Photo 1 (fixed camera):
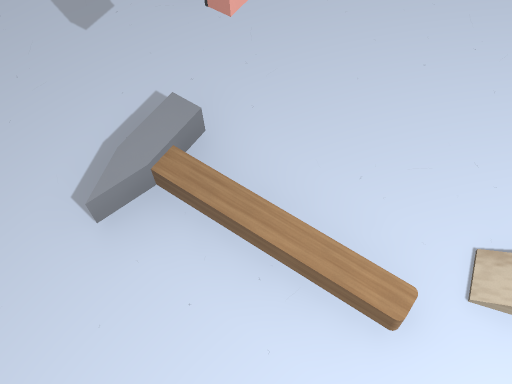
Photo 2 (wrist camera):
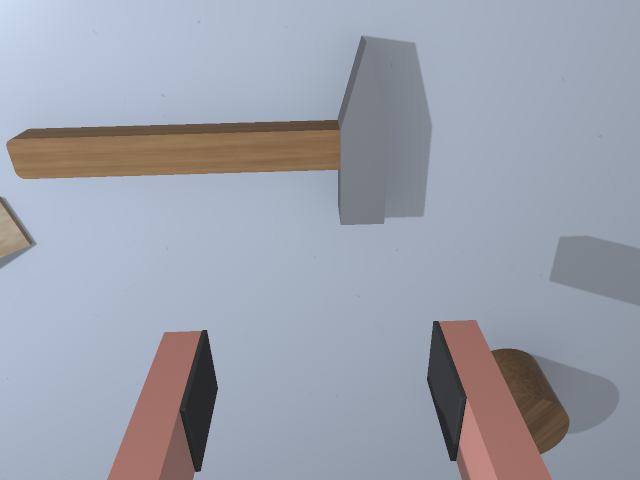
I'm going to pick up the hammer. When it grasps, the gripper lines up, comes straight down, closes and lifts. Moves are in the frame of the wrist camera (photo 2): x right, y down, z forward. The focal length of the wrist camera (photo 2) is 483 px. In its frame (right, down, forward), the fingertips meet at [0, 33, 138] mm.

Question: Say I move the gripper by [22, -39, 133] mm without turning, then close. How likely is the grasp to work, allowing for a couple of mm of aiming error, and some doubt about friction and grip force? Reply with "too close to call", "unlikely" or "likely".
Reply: too close to call
